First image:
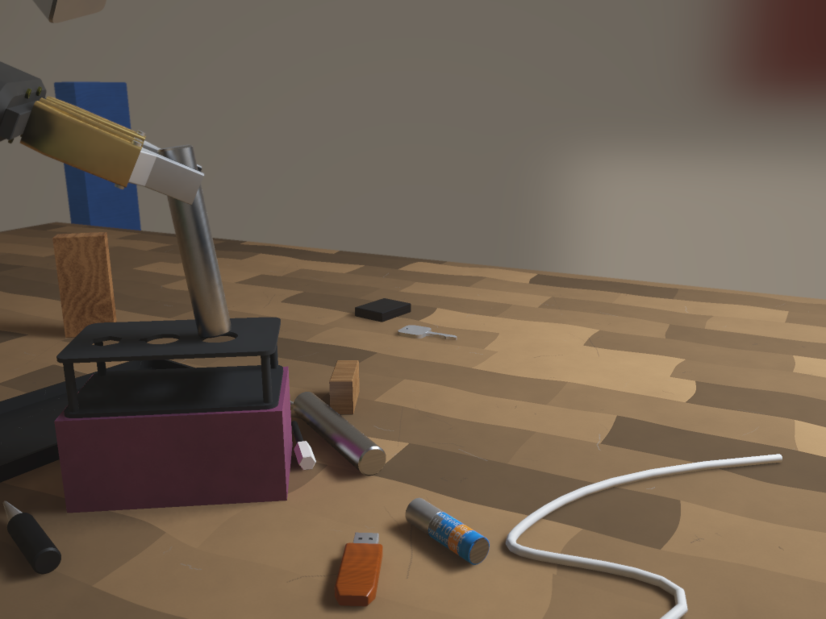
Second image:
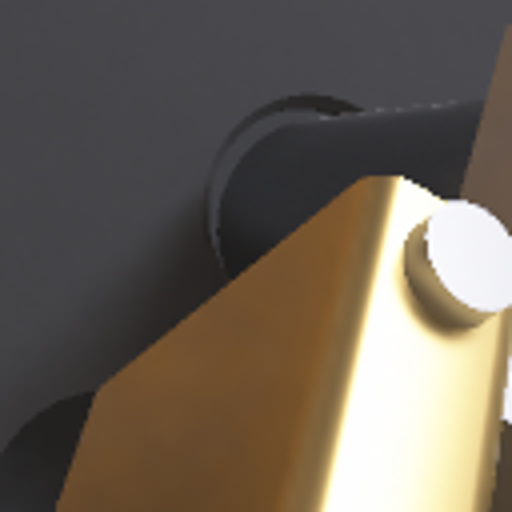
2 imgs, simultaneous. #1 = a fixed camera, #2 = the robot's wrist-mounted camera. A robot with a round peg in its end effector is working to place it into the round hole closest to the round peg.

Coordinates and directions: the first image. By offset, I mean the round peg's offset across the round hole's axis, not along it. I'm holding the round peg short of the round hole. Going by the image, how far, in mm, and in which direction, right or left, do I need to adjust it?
2 mm, right
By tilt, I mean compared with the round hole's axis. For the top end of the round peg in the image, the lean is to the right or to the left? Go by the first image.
left
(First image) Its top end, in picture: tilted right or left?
left
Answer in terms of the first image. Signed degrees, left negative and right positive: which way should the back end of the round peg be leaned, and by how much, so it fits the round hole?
+8°
